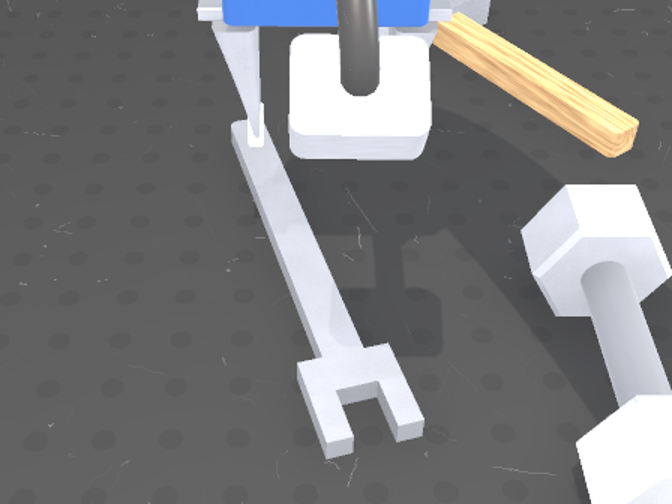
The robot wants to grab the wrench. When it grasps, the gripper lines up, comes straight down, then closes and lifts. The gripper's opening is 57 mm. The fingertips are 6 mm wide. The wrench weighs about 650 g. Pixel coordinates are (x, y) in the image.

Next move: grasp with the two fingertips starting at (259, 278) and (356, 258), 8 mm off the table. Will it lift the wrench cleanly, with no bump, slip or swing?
Yes
